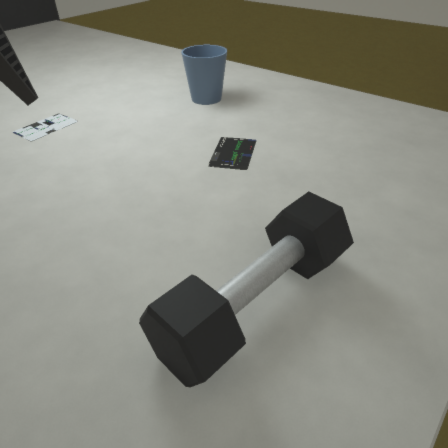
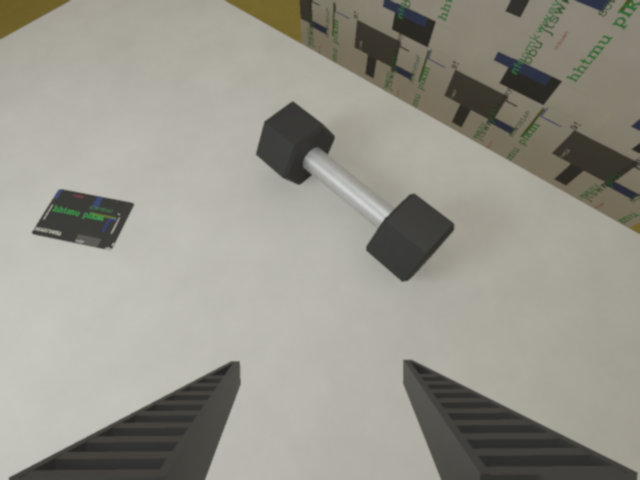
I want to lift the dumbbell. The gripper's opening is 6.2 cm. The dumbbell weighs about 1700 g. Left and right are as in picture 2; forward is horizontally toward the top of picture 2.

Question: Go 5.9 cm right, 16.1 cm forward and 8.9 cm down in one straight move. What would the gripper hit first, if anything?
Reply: Nothing
